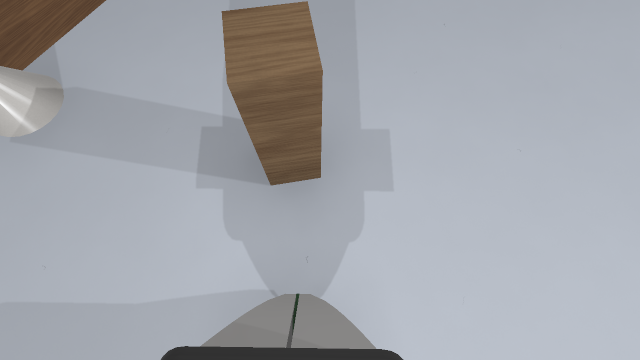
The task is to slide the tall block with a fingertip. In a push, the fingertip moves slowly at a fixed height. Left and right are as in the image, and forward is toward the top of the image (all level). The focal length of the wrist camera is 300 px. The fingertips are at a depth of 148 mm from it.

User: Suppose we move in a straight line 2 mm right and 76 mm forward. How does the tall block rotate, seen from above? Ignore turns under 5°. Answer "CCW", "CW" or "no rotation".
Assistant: CCW

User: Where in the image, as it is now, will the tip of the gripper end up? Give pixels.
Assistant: [305, 167]

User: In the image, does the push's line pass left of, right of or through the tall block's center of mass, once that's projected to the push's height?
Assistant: Right of it

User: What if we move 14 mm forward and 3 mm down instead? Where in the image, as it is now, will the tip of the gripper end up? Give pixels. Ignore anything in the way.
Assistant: [299, 279]
